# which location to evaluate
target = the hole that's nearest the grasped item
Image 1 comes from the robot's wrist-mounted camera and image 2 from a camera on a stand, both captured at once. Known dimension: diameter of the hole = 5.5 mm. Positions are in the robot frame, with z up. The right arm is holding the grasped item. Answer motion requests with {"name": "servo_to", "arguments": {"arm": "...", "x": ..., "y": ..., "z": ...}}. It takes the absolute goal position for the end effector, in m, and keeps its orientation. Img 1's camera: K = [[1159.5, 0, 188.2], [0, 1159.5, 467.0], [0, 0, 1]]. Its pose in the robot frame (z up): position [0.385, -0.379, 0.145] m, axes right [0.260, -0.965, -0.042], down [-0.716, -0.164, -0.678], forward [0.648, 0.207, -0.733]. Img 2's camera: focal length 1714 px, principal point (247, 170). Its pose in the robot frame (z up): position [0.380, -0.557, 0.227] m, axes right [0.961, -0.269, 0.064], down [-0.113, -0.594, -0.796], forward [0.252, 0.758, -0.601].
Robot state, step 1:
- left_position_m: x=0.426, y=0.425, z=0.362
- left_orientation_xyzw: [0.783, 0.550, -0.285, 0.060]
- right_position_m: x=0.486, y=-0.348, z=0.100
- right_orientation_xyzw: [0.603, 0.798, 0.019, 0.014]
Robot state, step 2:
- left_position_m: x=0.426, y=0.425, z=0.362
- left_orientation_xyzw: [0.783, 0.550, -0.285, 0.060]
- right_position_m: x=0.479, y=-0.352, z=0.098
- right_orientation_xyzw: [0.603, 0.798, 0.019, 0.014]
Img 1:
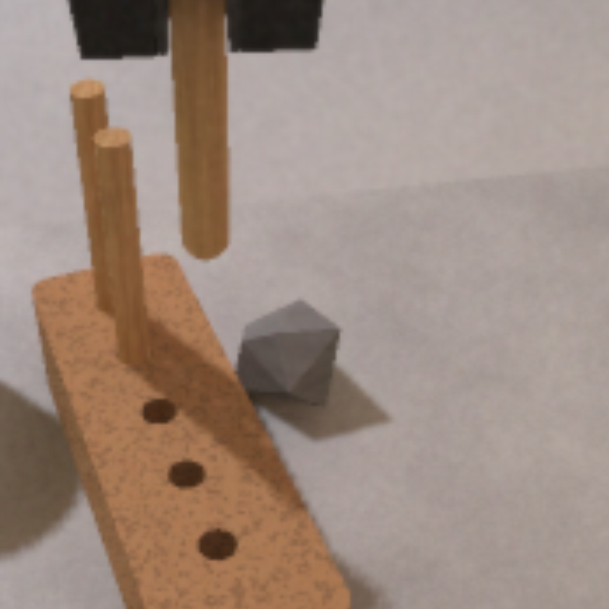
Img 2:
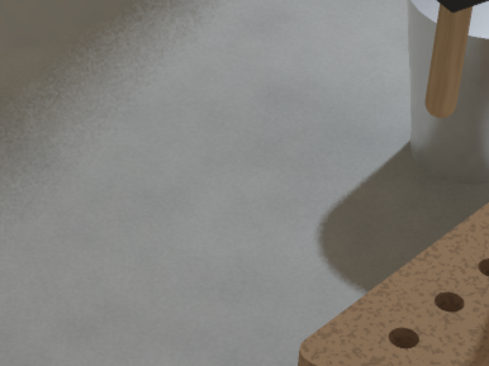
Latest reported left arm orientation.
[0.783, 0.550, -0.285, 0.060]
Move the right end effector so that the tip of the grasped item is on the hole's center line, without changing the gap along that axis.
{"name": "servo_to", "arguments": {"arm": "right", "x": 0.479, "y": -0.352, "z": 0.098}}
